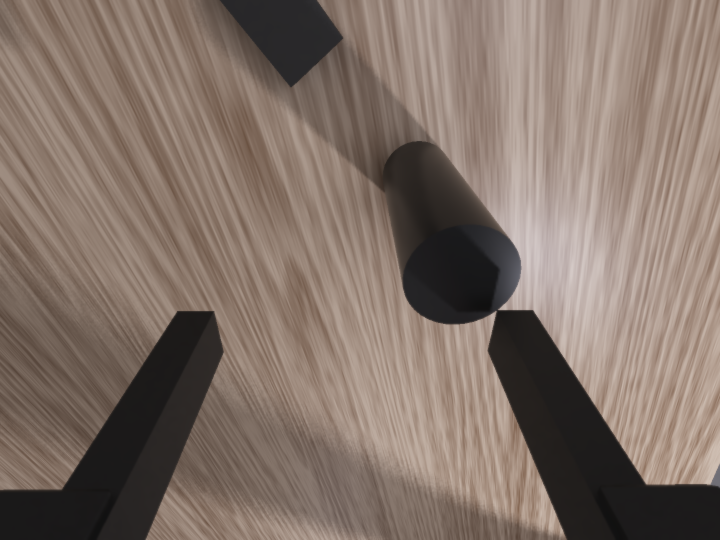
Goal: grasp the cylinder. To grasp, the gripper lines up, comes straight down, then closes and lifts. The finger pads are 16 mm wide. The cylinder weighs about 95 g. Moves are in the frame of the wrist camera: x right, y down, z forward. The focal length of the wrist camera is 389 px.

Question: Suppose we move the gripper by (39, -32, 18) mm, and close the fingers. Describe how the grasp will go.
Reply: It's held firmly, and lifts cleanly.

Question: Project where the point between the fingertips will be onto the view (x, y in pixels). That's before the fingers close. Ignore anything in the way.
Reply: (466, 228)

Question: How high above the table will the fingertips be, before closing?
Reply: 79 mm
